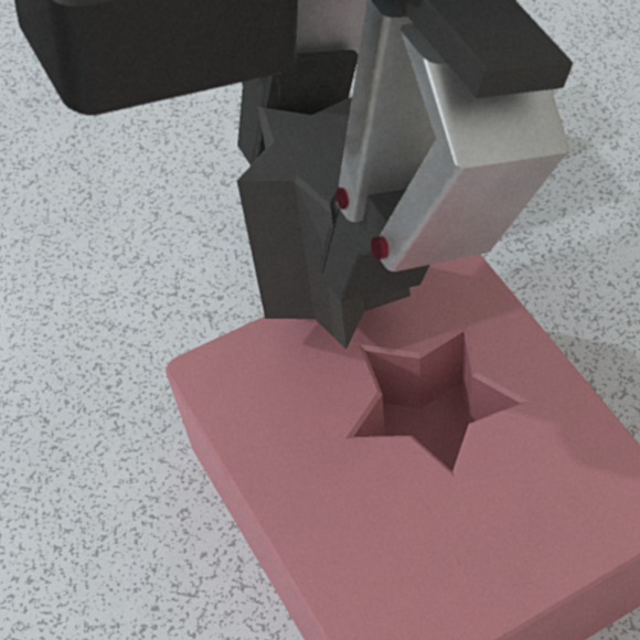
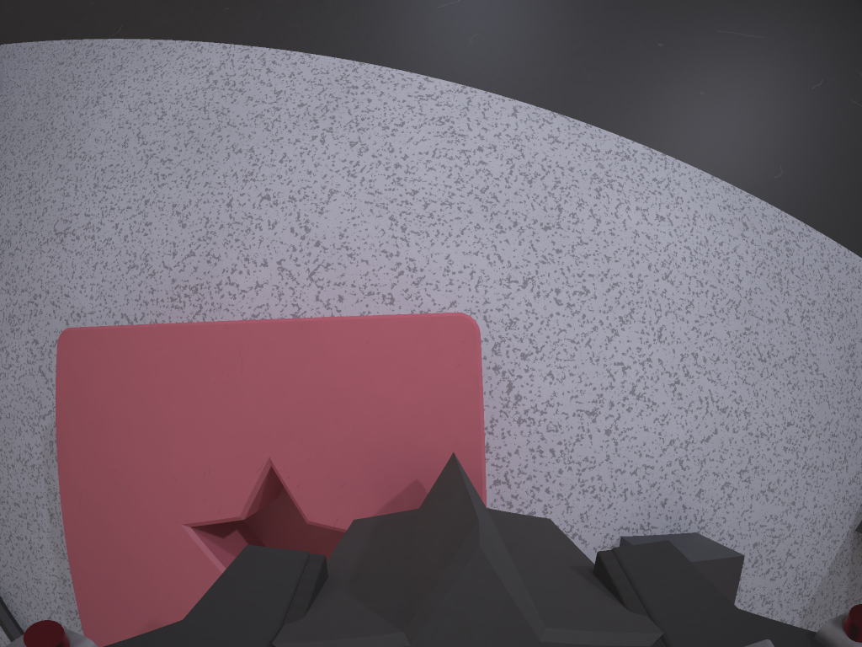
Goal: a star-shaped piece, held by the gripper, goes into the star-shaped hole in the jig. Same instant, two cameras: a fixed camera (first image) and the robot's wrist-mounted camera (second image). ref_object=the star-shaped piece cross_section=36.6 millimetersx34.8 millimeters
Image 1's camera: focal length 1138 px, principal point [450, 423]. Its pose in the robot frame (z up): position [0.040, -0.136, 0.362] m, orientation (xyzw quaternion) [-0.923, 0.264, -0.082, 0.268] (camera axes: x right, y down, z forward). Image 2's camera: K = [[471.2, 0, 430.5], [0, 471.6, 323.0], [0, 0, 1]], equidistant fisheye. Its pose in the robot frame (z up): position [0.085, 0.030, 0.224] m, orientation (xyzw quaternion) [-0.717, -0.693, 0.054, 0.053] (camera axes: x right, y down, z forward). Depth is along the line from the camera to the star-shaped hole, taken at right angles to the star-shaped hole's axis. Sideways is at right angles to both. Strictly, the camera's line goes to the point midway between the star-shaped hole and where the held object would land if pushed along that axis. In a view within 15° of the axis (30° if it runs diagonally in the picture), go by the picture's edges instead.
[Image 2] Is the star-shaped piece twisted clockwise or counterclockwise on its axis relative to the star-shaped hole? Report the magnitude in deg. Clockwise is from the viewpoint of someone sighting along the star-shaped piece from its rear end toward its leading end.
2° clockwise

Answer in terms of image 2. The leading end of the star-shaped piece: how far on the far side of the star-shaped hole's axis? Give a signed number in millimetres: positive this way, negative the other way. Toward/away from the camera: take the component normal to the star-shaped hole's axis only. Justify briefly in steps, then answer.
Image 2: leading end at [452, 550], star-shaped hole at [277, 566]
Image 1: leading end at [334, 291], star-shaped hole at [430, 394]
Let g be the gap along the axis, d the offset away from image 2's camera, and s the offset to the right in image 2
s ≈ 30.2 mm
In image 2 it looks -23.3 mm out along the axis: 0.47 g + 0.84 d - 0.27 s = -23.3
In image 1 it looks -24.1 mm across the axis (right is positive): 0.99 d - 0.1 s = -24.1
Solving: g = 5.8 mm, d = -21.3 mm
So: -21.3

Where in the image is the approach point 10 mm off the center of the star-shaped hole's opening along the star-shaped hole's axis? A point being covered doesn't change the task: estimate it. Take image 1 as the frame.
[430, 371]

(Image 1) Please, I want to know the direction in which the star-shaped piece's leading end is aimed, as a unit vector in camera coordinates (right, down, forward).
[-0.01, 0.54, 0.84]

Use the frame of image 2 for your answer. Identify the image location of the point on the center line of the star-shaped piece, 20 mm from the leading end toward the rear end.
[457, 591]

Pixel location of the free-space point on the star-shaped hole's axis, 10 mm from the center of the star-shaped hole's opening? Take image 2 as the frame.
[261, 582]

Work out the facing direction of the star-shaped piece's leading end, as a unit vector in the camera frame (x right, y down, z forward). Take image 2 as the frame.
[0.00, 0.15, 0.99]

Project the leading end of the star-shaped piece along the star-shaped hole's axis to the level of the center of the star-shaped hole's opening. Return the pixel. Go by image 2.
[451, 541]

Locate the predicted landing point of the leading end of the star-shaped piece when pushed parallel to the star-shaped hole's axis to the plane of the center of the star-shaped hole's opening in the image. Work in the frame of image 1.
[336, 305]

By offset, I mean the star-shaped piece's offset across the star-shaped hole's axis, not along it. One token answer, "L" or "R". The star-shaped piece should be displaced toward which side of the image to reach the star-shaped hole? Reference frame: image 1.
R

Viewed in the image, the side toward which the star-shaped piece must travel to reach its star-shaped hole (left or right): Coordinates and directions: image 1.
Right

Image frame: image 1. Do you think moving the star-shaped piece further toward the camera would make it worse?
No
